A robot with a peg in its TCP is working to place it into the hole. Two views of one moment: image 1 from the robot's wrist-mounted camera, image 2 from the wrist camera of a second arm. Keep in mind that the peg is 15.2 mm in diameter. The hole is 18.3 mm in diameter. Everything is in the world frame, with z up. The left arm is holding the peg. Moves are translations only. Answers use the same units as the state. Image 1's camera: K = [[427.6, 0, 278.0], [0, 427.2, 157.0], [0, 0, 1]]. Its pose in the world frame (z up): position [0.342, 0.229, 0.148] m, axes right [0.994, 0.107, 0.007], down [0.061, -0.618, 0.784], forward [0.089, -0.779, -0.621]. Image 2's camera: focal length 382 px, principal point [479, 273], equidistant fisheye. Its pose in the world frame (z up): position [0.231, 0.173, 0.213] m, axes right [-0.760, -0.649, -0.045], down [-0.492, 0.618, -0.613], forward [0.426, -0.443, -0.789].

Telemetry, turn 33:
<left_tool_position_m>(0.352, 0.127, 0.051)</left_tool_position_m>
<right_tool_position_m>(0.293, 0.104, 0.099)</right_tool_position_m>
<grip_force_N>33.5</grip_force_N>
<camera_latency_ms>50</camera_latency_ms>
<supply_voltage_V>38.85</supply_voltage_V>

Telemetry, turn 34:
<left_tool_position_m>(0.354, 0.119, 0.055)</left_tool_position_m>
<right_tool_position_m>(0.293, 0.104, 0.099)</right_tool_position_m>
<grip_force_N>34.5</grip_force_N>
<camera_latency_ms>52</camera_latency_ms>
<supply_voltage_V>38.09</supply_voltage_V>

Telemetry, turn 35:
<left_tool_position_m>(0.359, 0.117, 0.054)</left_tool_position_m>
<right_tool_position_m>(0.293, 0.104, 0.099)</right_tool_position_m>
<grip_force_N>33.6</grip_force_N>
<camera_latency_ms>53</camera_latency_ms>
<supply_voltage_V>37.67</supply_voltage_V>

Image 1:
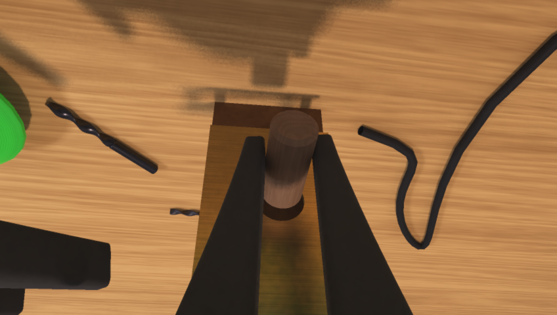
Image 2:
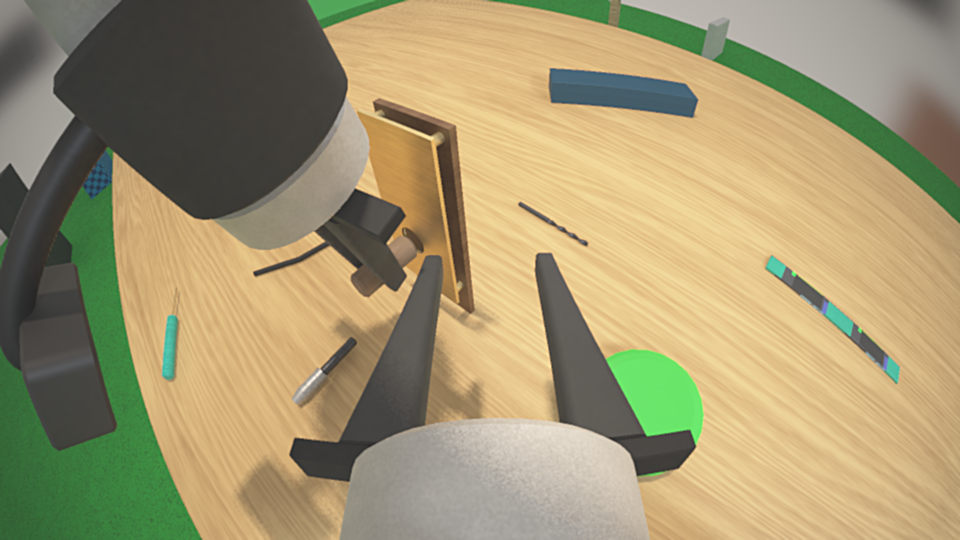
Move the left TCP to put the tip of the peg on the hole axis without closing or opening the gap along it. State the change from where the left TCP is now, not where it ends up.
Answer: (0.000, 0.000, 0.001)
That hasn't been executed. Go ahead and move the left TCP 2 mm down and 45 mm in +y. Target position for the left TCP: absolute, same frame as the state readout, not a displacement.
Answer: (0.359, 0.162, 0.052)
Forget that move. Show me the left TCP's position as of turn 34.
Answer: (0.354, 0.119, 0.055)
